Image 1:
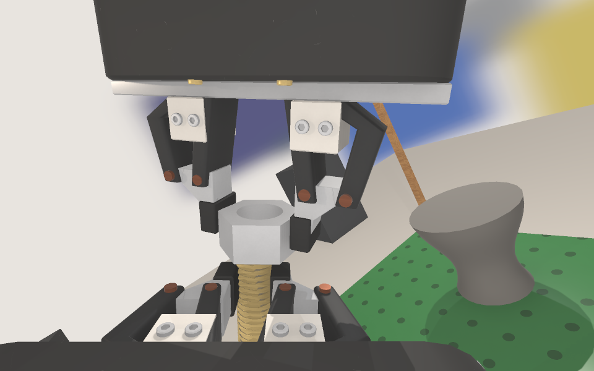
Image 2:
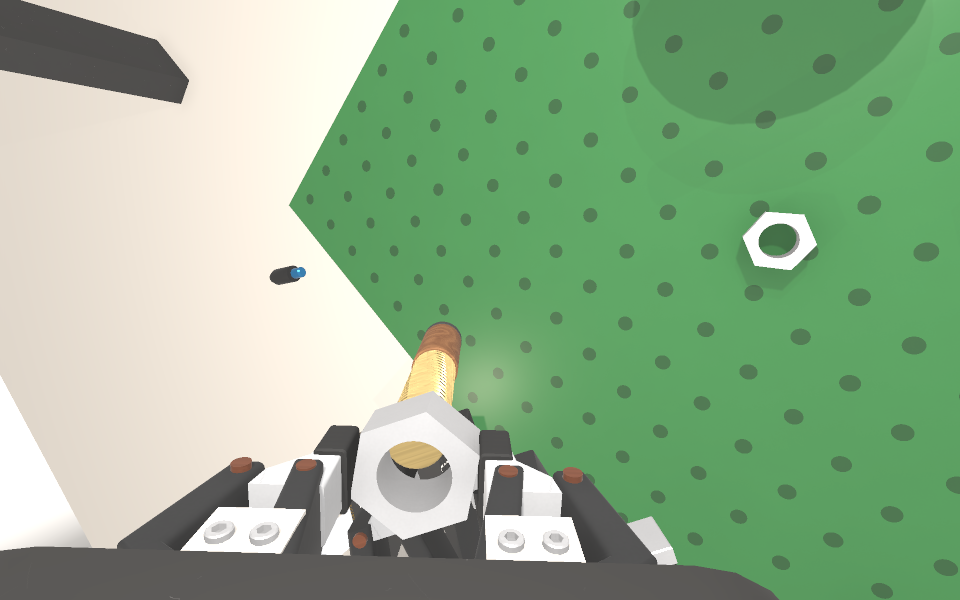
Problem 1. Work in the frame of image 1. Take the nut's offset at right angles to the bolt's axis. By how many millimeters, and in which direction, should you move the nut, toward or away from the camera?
1.7 mm away from the camera
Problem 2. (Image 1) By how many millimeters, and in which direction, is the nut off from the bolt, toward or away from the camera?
1.7 mm toward the camera
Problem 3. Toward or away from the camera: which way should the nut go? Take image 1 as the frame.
Away from the camera
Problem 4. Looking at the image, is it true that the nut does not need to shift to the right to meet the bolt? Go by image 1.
Yes
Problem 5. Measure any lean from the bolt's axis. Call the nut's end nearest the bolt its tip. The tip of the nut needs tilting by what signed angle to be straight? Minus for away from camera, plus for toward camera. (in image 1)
-2°
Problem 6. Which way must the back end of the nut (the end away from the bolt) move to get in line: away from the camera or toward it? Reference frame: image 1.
Toward it
